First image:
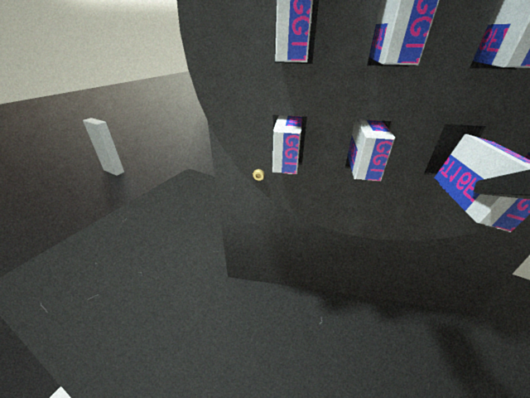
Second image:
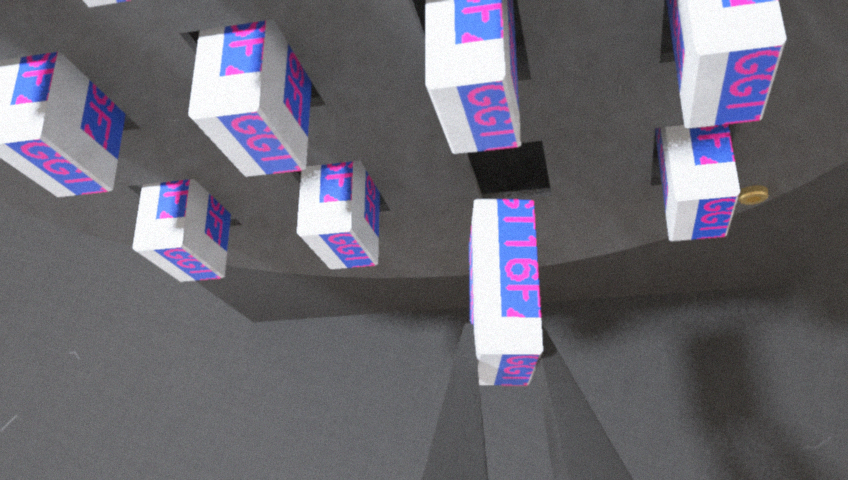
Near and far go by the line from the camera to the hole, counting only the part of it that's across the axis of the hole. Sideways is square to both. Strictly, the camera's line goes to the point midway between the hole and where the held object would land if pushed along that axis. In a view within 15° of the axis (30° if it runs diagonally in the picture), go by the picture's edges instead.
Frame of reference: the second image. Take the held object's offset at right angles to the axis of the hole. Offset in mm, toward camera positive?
1 mm

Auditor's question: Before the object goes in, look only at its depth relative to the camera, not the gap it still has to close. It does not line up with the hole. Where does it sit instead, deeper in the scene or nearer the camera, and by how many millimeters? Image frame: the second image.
Nearer the camera, 1 mm

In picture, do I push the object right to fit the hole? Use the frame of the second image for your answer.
Yes

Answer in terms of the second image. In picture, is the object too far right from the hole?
No

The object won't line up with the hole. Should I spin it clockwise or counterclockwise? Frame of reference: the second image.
Spin it 13° counterclockwise.

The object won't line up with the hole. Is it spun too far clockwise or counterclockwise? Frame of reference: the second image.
It's spun 13° too far clockwise.

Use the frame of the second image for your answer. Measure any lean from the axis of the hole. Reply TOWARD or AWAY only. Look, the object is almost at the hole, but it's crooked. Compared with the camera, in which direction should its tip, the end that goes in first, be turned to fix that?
TOWARD

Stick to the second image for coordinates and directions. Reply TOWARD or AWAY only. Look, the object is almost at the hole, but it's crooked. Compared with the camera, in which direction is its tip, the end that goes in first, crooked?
AWAY

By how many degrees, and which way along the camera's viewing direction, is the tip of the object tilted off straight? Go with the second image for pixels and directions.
3° away from the camera
